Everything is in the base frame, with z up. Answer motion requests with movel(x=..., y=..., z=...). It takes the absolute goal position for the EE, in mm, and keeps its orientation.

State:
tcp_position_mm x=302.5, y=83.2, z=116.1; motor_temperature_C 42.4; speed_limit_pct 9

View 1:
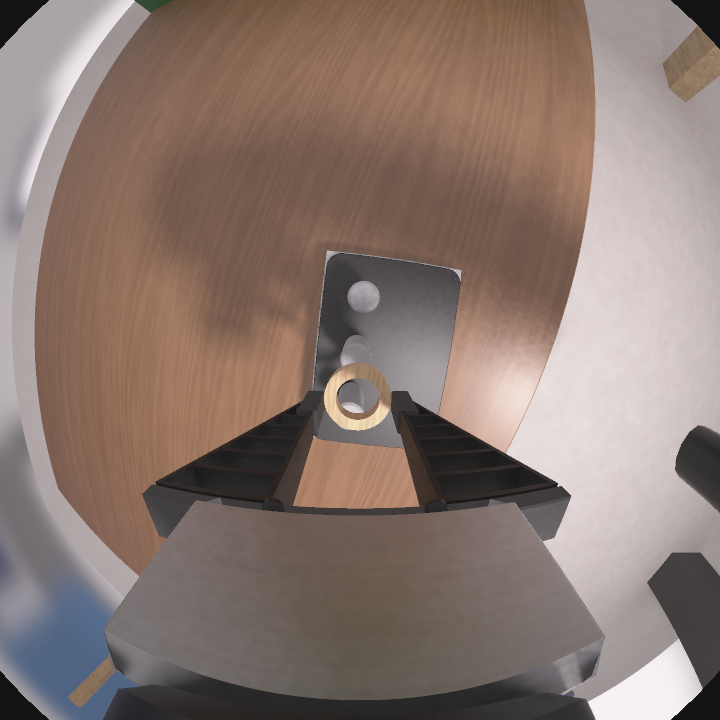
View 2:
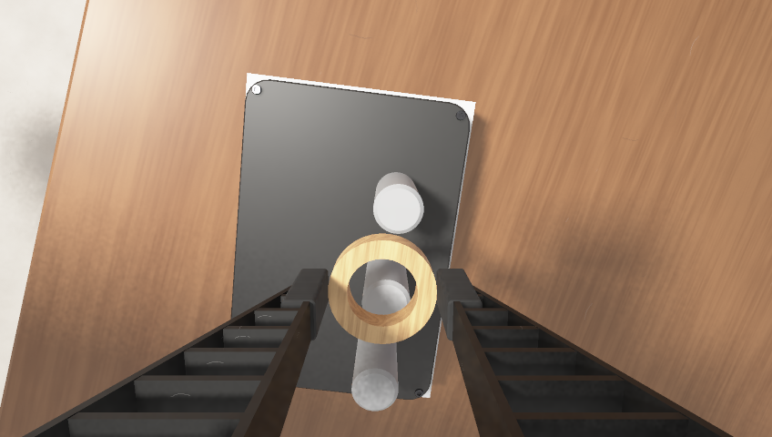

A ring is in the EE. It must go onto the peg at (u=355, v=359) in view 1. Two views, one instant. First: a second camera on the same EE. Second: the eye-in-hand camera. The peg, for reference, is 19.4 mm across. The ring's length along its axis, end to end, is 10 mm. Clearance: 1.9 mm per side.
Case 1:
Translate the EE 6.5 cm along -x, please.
movel(x=237.5, y=83.2, z=116.1)
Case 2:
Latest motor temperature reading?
42.4 C
